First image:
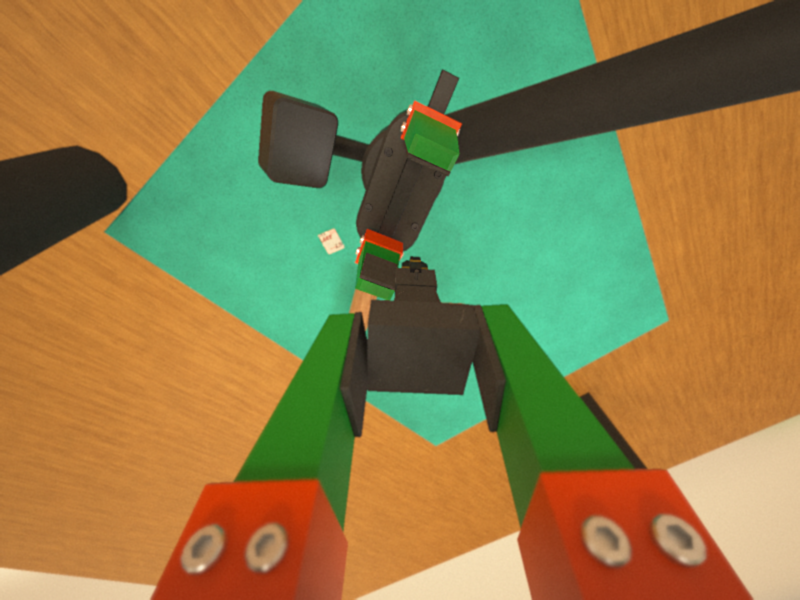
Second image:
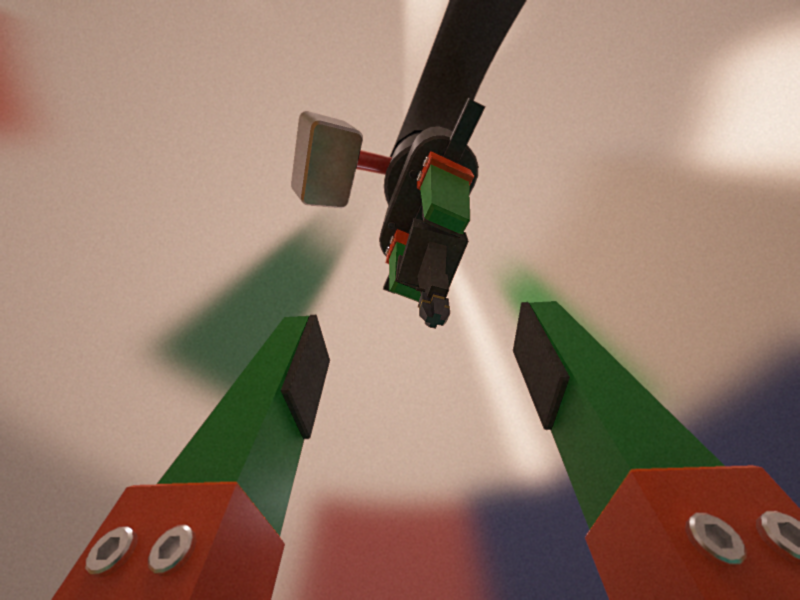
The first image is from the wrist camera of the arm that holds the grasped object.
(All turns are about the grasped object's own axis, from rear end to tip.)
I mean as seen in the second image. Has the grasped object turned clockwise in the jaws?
no
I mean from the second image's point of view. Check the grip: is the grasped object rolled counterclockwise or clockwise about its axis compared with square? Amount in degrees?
7.8 deg counterclockwise
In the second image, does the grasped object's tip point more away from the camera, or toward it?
toward
